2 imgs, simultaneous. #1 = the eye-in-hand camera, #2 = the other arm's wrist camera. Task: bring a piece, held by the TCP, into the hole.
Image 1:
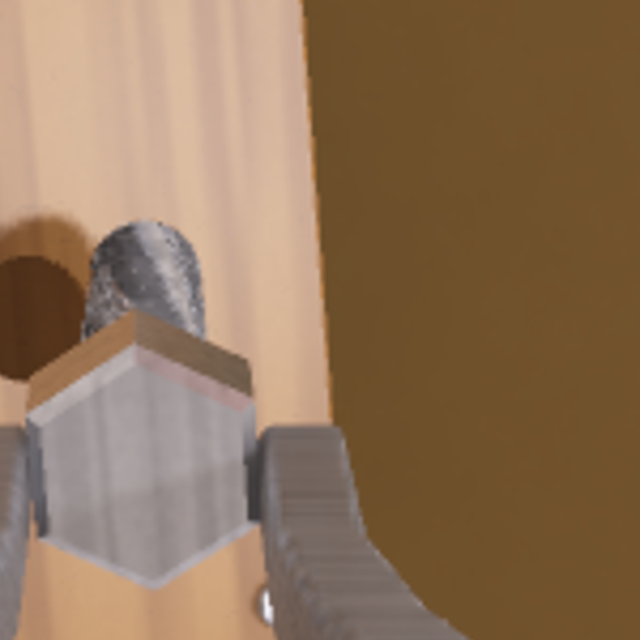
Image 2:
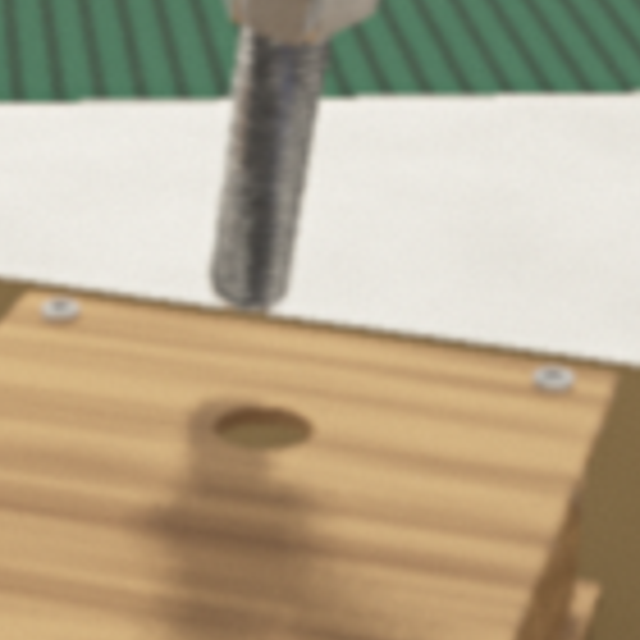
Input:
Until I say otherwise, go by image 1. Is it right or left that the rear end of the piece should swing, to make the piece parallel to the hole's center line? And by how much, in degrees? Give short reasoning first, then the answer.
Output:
Leading end at [144, 272]
30 mm back along its center line: [144, 407]
If it were straight, that would be at [283, 304]
The difference has a component of 129.6 px left
At about 16.34 px/mm, that's 129.6 / 16.34 = 7.9 mm
Its rear end leans asin(7.9 / 30) = 15° that way, so its leading end points right
So: 15° right
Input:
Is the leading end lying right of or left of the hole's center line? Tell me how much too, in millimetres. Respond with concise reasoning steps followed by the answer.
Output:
Leading end at [144, 272], hole at [29, 319]
Gap along the axis ≈ 11.4 mm
Pushed straight in, it lands at [102, 263]
Its miss has a component of 74.0 px right
Scale that way ≈ 13.18 px/mm
Offset = 74.0 / 13.18 = 5.6 mm
So: 5.6 mm right
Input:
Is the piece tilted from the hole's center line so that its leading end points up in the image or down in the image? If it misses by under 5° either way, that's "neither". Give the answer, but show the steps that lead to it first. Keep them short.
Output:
Leading end at [144, 272]
30 mm back along its center line: [144, 407]
If it were straight, that would be at [283, 304]
The difference has a component of 102.0 px down in the image
At about 17.05 px/mm, that's 102.0 / 17.05 = 6.0 mm
Its rear end leans asin(6.0 / 30) = 12° that way, so its leading end points up in the image
So: up
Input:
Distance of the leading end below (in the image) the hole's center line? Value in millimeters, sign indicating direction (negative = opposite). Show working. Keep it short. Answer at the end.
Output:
Leading end at [144, 272], hole at [29, 319]
Gap along the axis ≈ 11.4 mm
Pushed straight in, it lands at [102, 263]
Its miss has a component of 54.8 px up in the image
Scale that way ≈ 13.59 px/mm
Offset = 54.8 / 13.59 = 4.0 mm
So: -4.0
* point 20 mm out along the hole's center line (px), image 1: [97, 343]
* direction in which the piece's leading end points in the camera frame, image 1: [0.00, -0.36, 0.93]
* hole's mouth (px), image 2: [263, 428]
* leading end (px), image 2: [248, 285]
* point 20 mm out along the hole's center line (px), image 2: [269, 227]
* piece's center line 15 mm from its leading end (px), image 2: [266, 161]
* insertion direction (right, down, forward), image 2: [-0.02, 0.91, 0.41]
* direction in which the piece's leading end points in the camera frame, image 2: [-0.10, 0.73, 0.68]
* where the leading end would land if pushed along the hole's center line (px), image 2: [245, 396]
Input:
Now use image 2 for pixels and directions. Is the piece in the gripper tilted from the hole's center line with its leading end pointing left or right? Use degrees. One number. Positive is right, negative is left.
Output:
-5
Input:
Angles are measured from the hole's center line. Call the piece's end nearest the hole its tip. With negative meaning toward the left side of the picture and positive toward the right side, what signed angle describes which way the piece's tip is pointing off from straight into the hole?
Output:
-5°
